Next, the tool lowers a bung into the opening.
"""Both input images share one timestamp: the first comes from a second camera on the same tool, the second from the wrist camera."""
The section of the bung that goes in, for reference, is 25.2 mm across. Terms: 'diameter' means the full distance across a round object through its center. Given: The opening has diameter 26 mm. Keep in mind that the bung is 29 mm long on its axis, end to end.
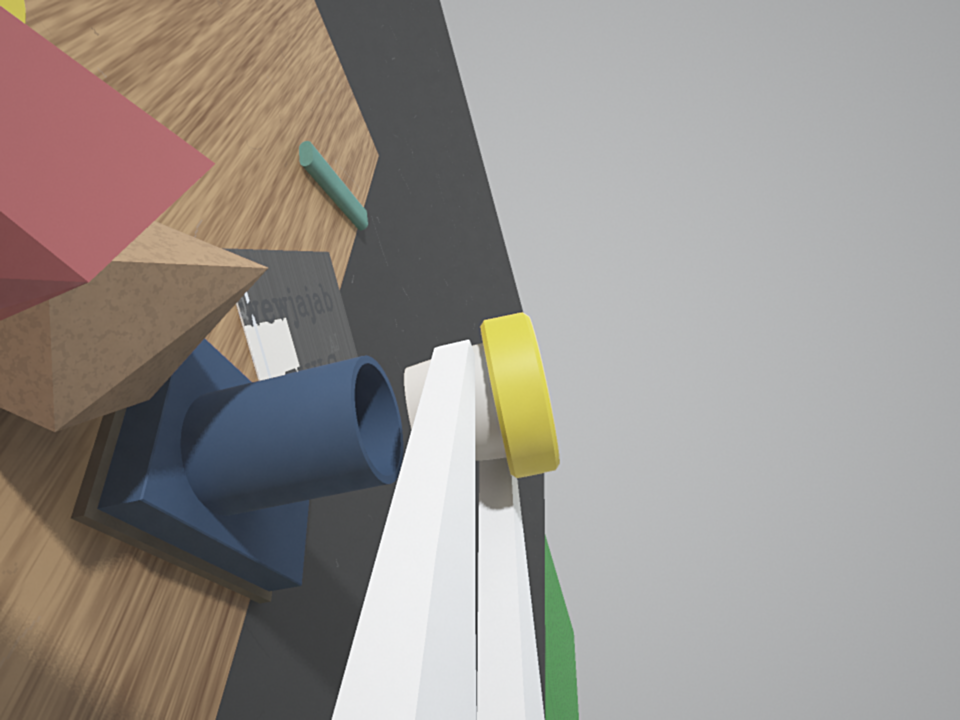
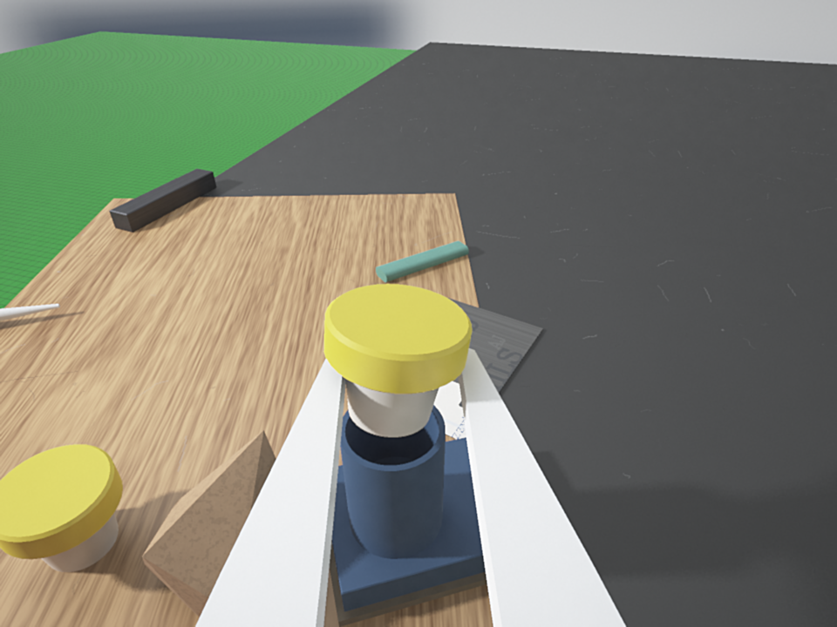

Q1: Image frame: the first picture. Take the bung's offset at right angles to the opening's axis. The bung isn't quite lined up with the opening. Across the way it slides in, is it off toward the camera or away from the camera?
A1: toward
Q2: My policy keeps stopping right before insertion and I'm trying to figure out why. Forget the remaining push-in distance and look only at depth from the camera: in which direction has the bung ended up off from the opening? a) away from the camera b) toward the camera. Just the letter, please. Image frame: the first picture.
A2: b
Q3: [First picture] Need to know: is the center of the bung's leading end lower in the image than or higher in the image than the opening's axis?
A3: Lower
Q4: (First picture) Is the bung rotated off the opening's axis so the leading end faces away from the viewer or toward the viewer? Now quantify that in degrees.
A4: Toward, 9°
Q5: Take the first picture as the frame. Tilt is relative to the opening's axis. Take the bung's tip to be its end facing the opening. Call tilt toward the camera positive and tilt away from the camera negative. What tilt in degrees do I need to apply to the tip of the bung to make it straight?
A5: -9°
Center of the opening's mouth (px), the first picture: (379, 418)
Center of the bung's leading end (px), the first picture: (416, 415)
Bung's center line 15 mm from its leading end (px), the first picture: (482, 402)
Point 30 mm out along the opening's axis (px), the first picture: (506, 391)
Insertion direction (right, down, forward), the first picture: [-0.96, 0.22, 0.18]
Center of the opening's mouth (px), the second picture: (392, 427)
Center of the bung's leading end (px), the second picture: (389, 409)
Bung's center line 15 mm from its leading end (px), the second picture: (394, 362)
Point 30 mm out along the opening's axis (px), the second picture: (388, 343)
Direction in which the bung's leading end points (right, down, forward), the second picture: [-0.11, 0.87, 0.49]
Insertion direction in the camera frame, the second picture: [0.00, 0.81, 0.58]
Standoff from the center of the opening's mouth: 9.3 mm
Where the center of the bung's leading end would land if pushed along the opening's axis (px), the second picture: (390, 433)
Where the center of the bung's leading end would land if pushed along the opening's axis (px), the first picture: (377, 424)
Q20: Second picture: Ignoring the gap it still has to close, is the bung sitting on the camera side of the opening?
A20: Yes
